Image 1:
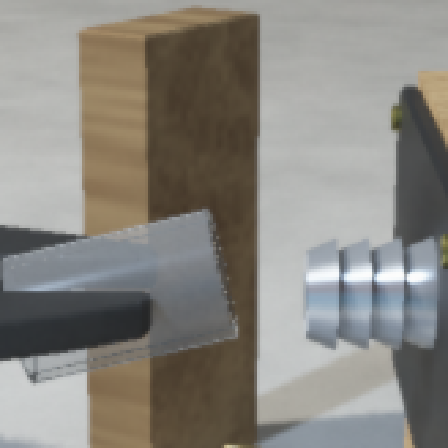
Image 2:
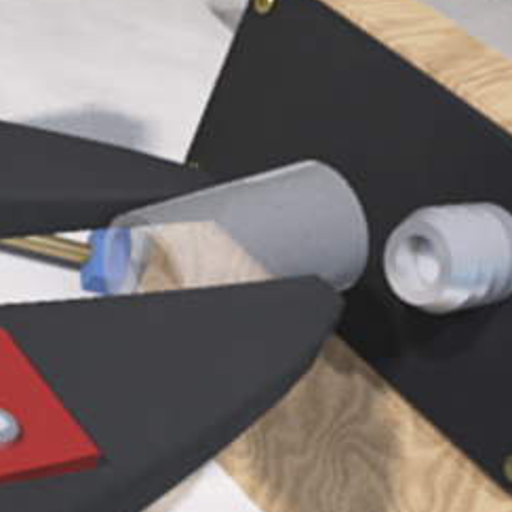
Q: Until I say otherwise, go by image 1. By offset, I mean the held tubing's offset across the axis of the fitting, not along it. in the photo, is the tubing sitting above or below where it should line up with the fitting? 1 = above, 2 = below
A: 1
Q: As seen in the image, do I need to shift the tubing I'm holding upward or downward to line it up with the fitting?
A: downward
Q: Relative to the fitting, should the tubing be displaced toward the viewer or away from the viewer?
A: Toward the viewer
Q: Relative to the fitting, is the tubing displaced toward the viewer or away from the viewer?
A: Away from the viewer
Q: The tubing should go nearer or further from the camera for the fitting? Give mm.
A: Nearer, 9.5 mm.
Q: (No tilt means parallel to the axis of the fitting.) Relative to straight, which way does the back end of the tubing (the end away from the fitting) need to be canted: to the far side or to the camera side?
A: Camera side
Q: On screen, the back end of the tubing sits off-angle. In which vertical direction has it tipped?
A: Down
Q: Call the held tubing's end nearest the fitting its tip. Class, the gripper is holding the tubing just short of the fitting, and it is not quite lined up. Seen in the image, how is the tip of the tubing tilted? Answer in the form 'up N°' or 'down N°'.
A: up 13°
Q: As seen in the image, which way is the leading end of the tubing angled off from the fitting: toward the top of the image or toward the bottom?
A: top
